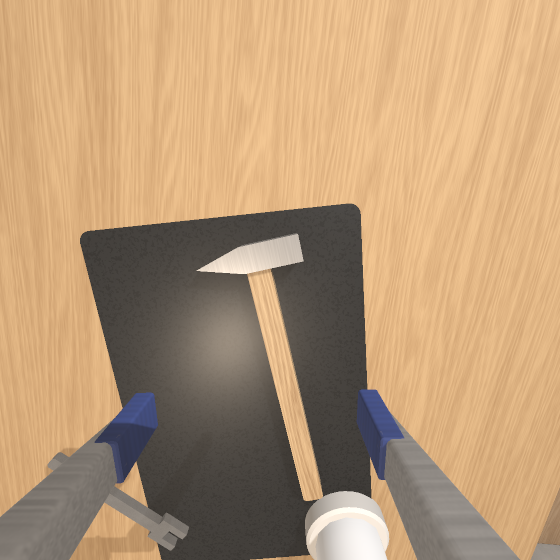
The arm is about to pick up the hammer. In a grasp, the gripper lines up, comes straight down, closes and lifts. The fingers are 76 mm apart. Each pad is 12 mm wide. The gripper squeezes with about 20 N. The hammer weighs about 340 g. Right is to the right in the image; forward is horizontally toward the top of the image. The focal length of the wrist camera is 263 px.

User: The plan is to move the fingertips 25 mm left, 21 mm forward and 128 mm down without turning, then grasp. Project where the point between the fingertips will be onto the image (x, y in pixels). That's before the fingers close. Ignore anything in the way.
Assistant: (239, 281)

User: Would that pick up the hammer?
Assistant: No
